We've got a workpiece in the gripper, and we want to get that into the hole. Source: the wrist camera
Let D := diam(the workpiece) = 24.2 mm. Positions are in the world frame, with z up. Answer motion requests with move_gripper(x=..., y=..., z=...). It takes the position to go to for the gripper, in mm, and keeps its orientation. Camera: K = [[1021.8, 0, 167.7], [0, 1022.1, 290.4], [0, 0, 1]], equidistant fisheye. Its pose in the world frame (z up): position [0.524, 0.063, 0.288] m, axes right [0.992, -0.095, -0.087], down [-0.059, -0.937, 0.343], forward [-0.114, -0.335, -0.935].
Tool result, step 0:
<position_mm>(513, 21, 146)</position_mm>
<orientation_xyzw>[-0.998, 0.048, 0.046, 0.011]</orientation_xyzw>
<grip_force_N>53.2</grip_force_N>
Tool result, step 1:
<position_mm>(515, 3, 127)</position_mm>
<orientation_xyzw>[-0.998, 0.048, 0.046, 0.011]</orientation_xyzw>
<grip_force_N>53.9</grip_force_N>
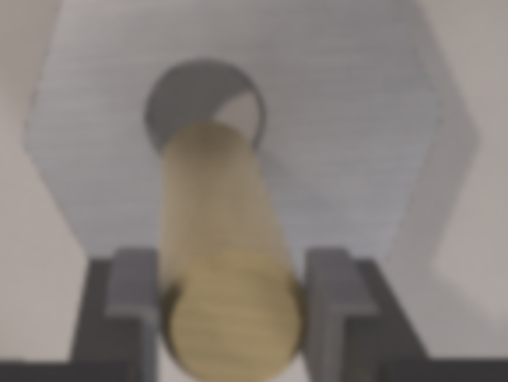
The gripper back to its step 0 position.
move_gripper(x=513, y=21, z=146)
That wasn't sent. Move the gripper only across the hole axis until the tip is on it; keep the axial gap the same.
move_gripper(x=515, y=15, z=127)
